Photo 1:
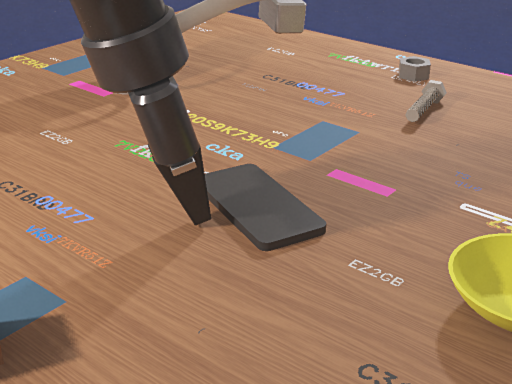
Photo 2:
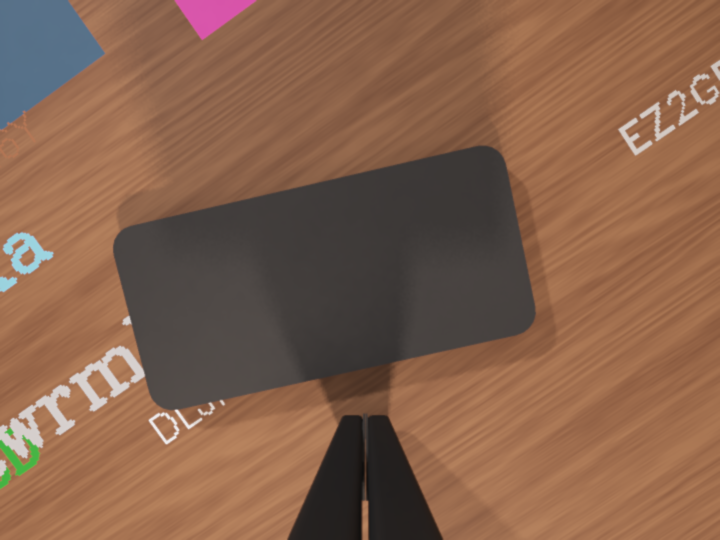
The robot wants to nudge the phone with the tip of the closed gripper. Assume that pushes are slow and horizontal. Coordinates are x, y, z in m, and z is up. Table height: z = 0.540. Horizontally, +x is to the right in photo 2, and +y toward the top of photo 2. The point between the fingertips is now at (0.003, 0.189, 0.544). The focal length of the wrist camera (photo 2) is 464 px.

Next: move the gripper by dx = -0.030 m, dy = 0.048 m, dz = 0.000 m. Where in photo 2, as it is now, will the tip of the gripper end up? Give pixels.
(278, 296)

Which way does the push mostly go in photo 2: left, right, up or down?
up

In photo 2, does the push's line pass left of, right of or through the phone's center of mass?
Left of it

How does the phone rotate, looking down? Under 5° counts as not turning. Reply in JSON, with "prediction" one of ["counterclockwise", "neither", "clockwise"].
{"prediction": "clockwise"}

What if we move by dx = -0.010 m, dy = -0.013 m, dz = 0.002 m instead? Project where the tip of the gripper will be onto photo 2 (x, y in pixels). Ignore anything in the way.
(337, 470)
